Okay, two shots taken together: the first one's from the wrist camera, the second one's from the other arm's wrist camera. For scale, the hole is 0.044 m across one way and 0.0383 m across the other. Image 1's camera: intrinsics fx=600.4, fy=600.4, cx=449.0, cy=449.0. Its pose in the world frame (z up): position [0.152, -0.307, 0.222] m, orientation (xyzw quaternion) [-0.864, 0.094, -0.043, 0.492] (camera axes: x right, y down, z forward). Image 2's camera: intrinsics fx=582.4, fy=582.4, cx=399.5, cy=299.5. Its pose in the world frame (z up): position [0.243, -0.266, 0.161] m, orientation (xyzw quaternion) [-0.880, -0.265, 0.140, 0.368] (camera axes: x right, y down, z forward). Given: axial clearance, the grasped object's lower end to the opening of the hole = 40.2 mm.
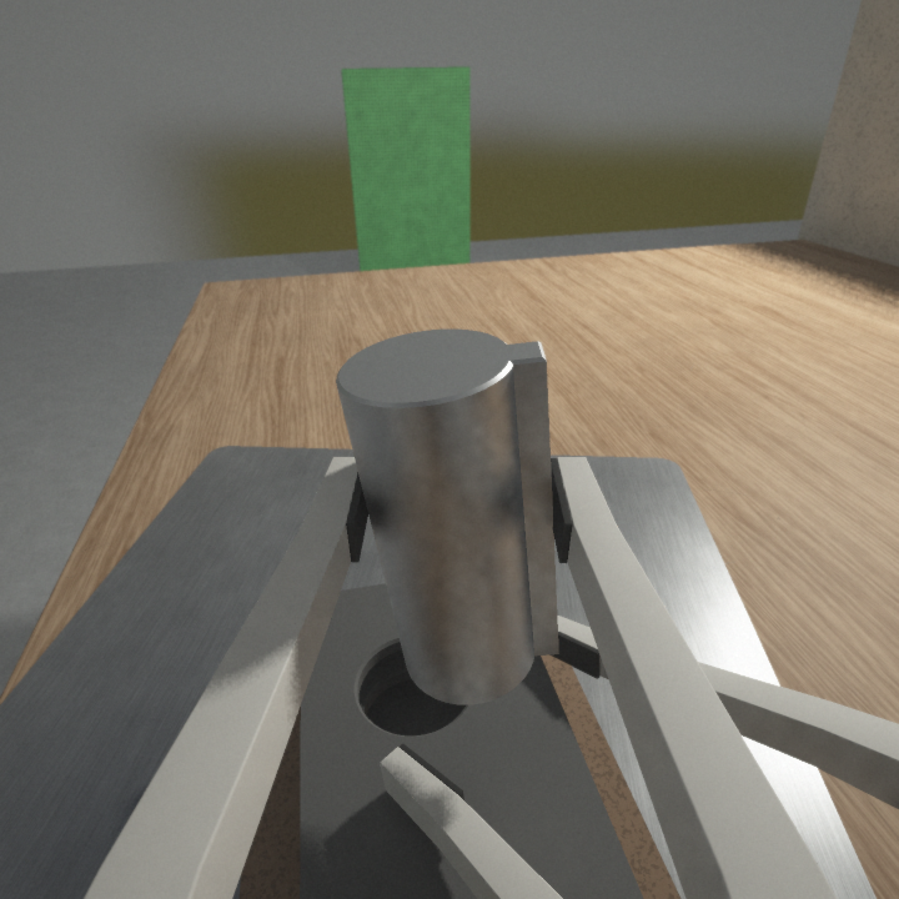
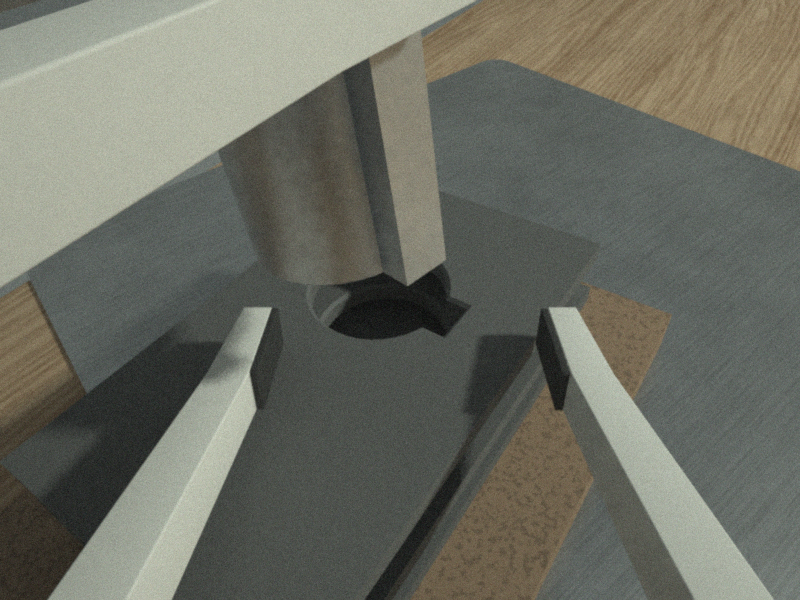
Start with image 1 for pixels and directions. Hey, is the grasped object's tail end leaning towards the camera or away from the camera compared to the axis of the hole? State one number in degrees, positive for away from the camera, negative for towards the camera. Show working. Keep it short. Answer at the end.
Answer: Tip at (469, 648)
50 mm back along its center line: (446, 501)
If it were straight, that would be at (469, 497)
The difference has a component of 1.9 px towards the camera
At about 2.57 px/mm, that's 1.9 / 2.57 = 0.7 mm
Its tail end leans asin(0.7 / 50) = 1° that way, so its tip points away from the camera
=> -1
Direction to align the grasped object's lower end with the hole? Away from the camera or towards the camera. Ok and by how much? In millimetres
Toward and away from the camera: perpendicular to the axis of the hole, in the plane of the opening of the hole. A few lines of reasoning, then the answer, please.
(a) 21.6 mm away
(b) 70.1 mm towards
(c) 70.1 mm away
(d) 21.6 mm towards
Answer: Image 1: tip at (469, 648), hole at (414, 681)
Image 2: tip at (344, 230), hole at (378, 286)
Let g be the gap along the axis, d the offset away from image 1's camera, and s the offset to the right in image 1
s ≈ 17.0 mm
In image 1 it looks 7.0 mm out along the axis: 0.62 g + 0.78 d - 0.05 s = 7.0
In image 2 it looks -5.4 mm across the axis (right is positive): 0.76 d + 0.65 s = -5.4
Solving: g = 39.9 mm, d = -21.6 mm
=> a
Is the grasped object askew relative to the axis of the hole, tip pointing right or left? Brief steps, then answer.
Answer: Tip at (469, 648)
50 mm back along its center line: (446, 501)
If it were straight, that would be at (469, 497)
The difference has a component of 23.3 px left
At about 4.38 px/mm, that's 23.3 / 4.38 = 5.3 mm
Its tail end leans asin(5.3 / 50) = 6° that way, so its tip points right
=> Right
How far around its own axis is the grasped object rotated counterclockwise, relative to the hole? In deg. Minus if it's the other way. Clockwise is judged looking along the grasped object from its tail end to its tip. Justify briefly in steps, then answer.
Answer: Across its tip, its midline runs from (397, 653) to (543, 642)
Matched to the hole, that would run from (398, 666) to (539, 630)
So it's rolled about 13° clockwise
=> -13
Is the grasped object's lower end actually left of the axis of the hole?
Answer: No
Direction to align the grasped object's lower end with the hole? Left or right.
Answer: Left
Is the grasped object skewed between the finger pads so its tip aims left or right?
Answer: Right
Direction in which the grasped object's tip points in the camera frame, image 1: [0.12, 0.84, 0.53]
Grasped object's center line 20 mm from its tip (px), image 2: (322, 135)
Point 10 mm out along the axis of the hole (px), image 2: (375, 258)
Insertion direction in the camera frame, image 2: [0.05, 0.72, 0.69]
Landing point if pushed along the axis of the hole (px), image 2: (364, 362)
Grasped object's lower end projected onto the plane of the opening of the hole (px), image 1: (470, 738)
